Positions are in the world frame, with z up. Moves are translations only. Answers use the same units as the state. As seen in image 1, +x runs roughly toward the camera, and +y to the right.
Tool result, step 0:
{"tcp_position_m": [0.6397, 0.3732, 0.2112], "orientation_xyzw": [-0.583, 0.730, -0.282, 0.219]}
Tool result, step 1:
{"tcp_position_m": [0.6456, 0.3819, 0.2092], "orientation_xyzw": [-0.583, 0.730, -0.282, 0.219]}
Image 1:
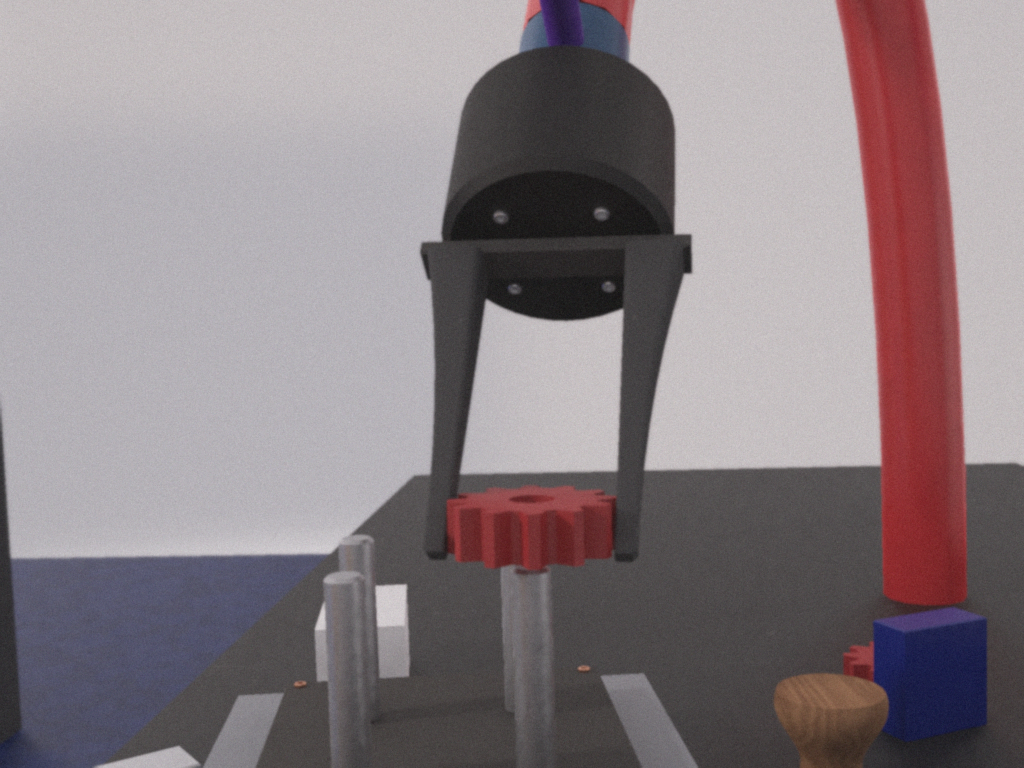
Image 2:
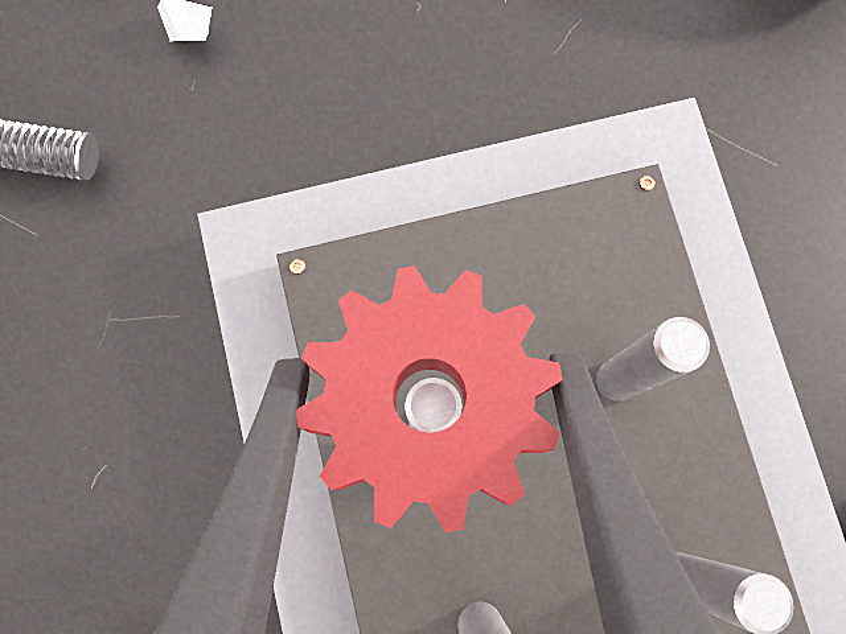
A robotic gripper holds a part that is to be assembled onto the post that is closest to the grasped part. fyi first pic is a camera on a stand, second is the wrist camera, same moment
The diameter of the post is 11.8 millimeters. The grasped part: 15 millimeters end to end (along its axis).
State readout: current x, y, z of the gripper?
[0.6456, 0.3819, 0.2092]
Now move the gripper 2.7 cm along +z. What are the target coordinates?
[0.6456, 0.3819, 0.2362]
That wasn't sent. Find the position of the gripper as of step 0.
[0.6397, 0.3732, 0.2112]
